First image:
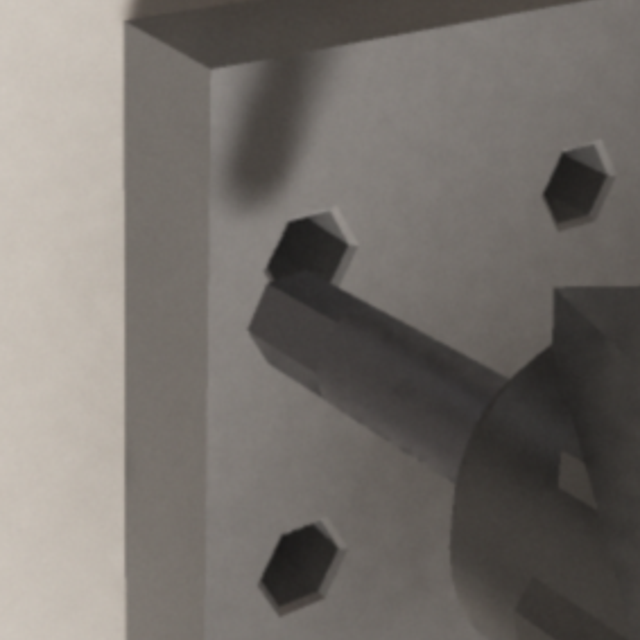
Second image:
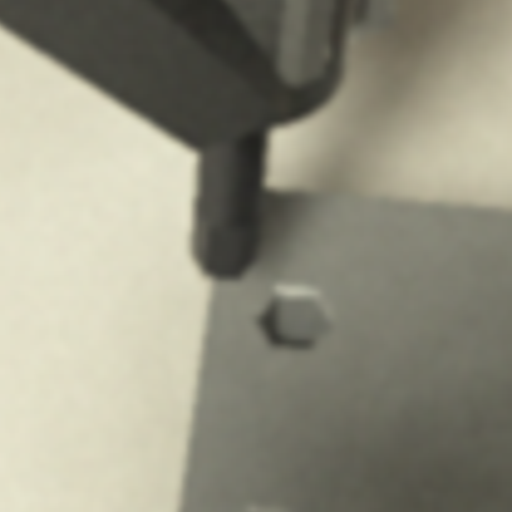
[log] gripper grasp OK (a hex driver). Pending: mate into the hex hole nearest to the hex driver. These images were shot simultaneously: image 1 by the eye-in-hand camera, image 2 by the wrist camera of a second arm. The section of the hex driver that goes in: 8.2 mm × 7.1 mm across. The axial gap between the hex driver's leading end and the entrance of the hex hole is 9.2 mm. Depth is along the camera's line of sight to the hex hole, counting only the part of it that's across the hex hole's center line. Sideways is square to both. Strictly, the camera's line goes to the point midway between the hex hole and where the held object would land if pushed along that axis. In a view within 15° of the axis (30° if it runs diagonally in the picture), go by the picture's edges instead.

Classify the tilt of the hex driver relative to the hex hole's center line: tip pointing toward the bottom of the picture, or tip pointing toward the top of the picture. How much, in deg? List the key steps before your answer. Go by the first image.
Tip at x=284, y=314
30 mm back along its center line: x=543, y=466
If it were straight, that would be at x=525, y=498
The difference has a component of 36.0 px toward the top of the picture
At about 15.11 px/mm, that's 36.0 / 15.11 = 2.4 mm
Its rear end leans asin(2.4 / 30) = 5° that way, so its tip points toward the bottom of the picture
=> Down, 5°
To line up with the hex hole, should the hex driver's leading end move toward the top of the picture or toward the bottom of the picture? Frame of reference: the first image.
Up
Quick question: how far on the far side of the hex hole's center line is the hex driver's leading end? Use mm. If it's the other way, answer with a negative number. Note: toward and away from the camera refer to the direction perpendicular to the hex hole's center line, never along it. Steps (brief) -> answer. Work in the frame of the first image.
The first image: tip at x=284, y=314, hex hole at x=311, y=258
The second image: tip at x=223, y=260, hex hole at x=294, y=318
Let g be the gap along the axis, d the offset away from the first image's camera, and s the offset downward in the first image
s ≈ 5.3 mm
In the first image it looks 0.7 mm out along the axis: 0.67 g + 0.74 d - 0.02 s = 0.7
In the second image it looks 6.5 mm out along the axis: 0.59 g - 0.57 d - 0.57 s = 6.5
Solving: g = 9.2 mm, d = -7.2 mm
=> -7.2
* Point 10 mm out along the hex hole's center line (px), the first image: x=376, y=302
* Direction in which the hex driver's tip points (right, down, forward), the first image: [-0.59, -0.14, 0.80]
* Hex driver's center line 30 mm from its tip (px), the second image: x=240, y=75
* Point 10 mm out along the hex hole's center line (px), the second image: x=297, y=268
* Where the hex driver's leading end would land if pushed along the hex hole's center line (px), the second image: x=222, y=305
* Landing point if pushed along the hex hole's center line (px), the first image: x=227, y=272
